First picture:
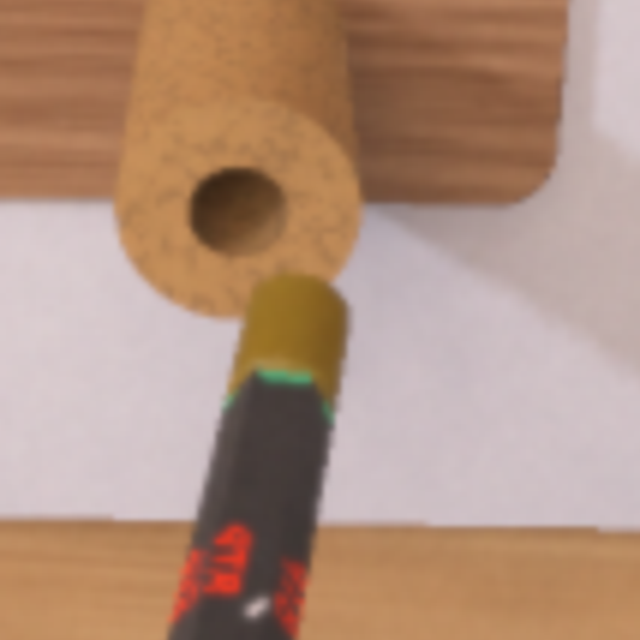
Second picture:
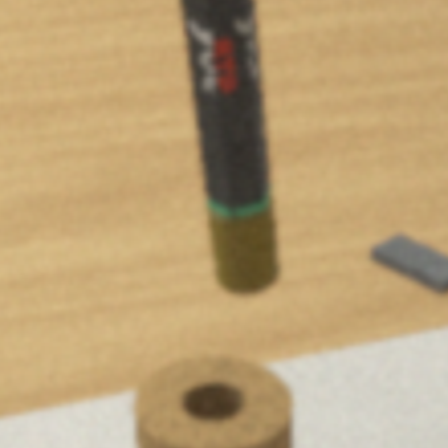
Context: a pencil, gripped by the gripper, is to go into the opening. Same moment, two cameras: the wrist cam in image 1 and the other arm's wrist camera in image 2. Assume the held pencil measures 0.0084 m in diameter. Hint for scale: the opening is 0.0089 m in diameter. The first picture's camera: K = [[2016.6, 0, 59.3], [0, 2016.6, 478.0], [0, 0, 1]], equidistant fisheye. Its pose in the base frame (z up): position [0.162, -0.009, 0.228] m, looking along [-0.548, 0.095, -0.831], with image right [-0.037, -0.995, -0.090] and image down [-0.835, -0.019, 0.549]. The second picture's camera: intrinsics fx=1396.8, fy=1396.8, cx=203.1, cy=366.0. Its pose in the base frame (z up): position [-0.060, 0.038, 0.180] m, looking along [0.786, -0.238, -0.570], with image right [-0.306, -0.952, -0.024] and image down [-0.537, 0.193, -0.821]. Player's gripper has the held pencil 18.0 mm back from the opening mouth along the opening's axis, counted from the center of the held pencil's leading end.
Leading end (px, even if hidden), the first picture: (299, 309)
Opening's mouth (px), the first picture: (238, 212)
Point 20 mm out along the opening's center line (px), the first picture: (234, 323)
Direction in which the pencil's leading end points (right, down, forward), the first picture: [0.21, -0.64, 0.74]
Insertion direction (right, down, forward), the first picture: [0.09, -0.55, 0.83]
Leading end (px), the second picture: (248, 279)
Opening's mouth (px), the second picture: (213, 401)
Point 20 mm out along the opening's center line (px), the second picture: (210, 273)
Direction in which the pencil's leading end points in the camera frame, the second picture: [0.10, 0.72, 0.69]
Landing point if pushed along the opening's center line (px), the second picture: (249, 393)
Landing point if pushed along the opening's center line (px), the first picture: (296, 210)

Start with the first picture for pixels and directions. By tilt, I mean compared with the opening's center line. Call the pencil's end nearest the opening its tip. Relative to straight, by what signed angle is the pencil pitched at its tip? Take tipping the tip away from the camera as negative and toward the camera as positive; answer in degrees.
+7°

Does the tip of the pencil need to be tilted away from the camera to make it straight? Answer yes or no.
yes

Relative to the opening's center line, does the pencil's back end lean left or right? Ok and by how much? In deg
Left, 7 deg

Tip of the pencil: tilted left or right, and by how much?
Right by 7°

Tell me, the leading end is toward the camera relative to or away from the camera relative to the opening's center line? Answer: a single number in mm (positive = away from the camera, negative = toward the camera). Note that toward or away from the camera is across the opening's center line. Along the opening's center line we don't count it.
-0.2

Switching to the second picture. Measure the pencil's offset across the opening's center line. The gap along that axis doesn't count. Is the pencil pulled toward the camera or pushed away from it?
pushed

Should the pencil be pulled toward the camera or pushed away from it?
pulled

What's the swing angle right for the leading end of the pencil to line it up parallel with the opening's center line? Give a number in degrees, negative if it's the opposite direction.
-5

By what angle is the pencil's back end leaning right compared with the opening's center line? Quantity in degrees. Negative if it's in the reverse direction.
-5

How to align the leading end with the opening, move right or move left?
Left

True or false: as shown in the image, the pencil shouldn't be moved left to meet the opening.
False
